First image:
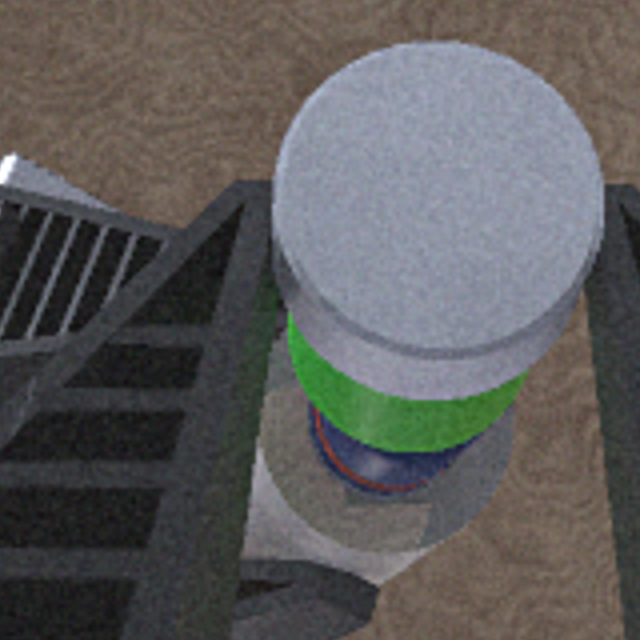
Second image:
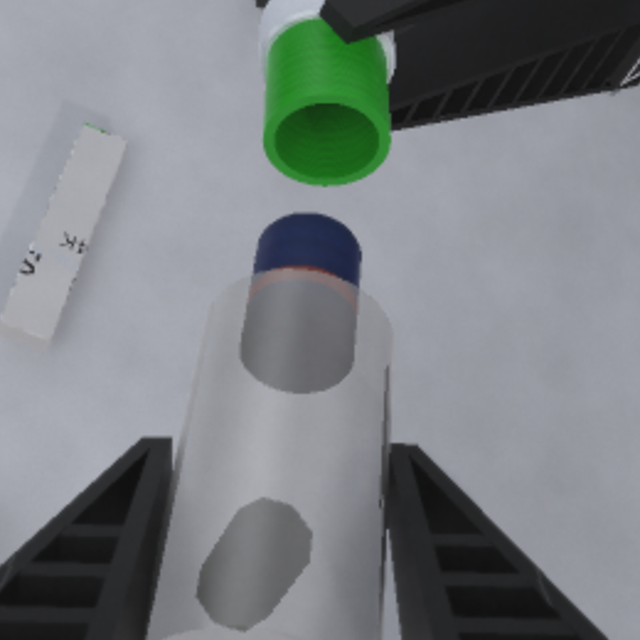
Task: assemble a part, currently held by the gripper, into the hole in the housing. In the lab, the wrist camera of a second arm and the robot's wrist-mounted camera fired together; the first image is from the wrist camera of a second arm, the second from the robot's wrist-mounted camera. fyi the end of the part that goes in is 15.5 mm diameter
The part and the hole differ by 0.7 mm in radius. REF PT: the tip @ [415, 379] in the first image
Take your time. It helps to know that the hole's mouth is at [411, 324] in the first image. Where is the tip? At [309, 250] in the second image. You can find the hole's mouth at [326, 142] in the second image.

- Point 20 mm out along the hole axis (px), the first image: [396, 395]
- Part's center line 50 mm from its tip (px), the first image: [346, 461]
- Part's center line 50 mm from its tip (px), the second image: [273, 542]
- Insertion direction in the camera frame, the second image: [0.01, -0.71, 0.71]
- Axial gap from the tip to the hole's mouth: 22 mm
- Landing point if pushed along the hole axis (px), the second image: [310, 147]
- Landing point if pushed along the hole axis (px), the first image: [434, 300]
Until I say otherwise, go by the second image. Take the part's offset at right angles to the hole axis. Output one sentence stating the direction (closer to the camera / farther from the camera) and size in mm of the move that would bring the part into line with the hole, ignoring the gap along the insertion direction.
Move it 1 mm closer to the camera.
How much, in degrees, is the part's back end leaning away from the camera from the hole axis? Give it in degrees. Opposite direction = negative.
-6.7
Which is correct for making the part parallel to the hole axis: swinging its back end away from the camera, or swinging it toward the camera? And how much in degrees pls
Away, 6.7°
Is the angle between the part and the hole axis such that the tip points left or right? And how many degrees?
Right, 4.2°
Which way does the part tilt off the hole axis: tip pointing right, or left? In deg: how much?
Right, 4.2°
